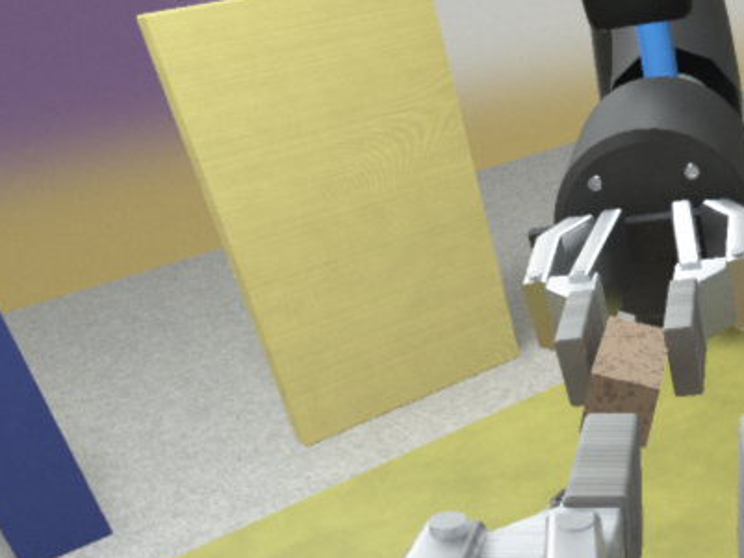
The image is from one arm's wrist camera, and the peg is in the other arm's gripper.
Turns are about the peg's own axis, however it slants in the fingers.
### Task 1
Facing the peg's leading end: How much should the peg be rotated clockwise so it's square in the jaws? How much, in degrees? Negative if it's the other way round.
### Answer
-21
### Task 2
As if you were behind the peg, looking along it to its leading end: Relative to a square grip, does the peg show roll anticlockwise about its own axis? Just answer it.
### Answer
yes
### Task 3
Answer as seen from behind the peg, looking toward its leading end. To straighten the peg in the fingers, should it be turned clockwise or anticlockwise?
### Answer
clockwise
